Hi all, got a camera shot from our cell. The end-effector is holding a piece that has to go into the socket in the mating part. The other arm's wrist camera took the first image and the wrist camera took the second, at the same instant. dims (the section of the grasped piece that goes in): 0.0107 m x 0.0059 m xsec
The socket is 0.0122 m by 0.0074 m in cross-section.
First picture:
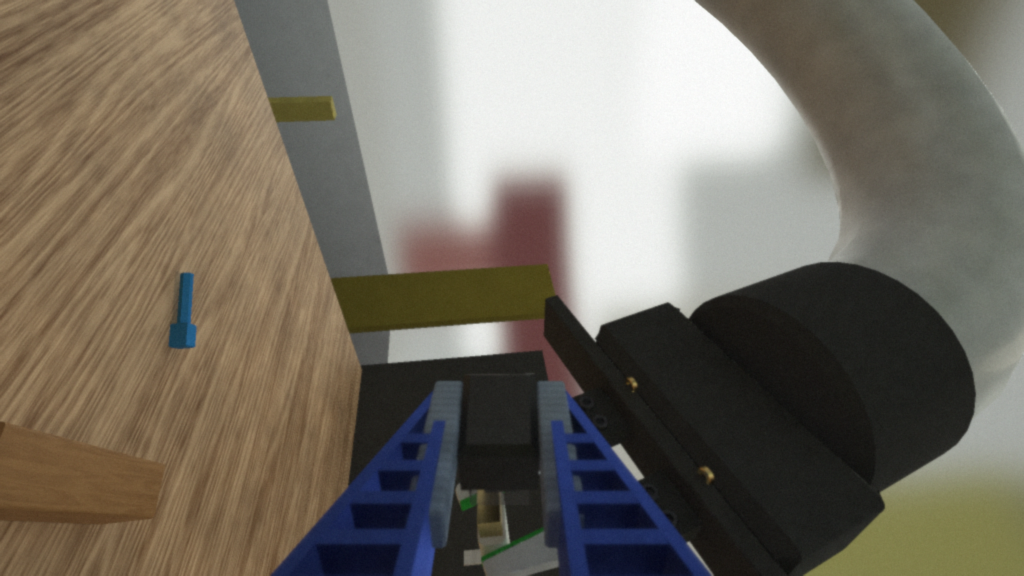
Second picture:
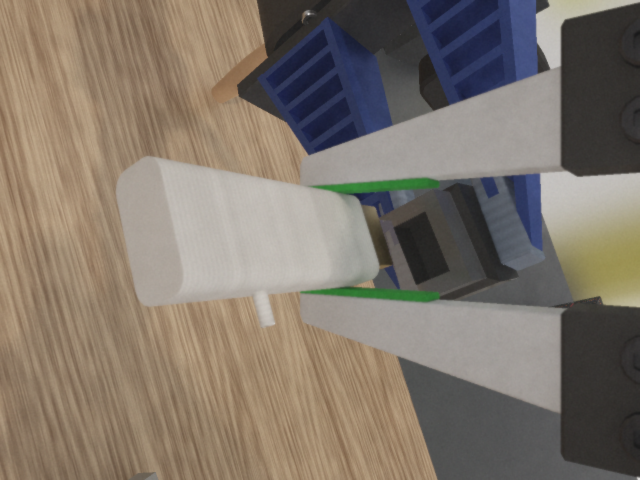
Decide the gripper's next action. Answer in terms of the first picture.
Tilt the piece's rear end 3° left, pivoting on its tip. Turn it 4° counterclockwise, as seen from its rear end. Shift the piece 3 mm right and 3 mm to the far side. Then push it straight in.

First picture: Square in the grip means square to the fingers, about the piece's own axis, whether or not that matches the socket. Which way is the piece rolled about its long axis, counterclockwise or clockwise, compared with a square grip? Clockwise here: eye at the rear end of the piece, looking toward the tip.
Counterclockwise
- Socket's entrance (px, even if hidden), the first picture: (500, 468)
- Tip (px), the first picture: (488, 503)
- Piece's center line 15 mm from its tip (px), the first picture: (493, 529)
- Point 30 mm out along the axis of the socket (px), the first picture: (501, 524)
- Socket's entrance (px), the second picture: (420, 248)
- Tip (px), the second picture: (370, 241)
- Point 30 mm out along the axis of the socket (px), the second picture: (328, 252)
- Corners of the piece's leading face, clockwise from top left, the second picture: (349, 220), (375, 208), (393, 263), (365, 273)
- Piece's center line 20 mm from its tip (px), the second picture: (305, 238)
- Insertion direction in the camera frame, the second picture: [0.60, -0.01, 0.80]
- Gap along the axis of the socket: 12 mm
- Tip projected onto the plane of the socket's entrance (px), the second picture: (401, 240)
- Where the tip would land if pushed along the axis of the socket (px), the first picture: (487, 479)

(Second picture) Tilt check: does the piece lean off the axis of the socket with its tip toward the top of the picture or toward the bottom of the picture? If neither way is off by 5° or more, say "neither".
neither

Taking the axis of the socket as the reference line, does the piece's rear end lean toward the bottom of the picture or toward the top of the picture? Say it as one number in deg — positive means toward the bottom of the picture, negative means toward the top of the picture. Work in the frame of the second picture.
-2
